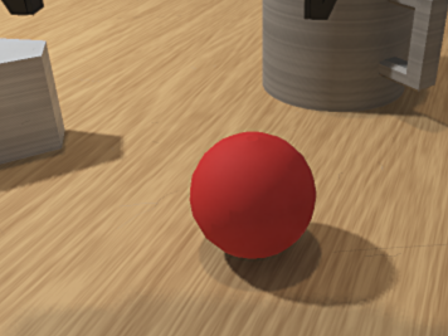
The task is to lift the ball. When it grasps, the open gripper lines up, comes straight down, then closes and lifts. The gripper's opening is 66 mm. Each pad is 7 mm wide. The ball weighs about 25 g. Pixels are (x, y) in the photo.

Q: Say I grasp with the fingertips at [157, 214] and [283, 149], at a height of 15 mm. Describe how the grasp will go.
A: A finger catches its edge, and pushes it aside.
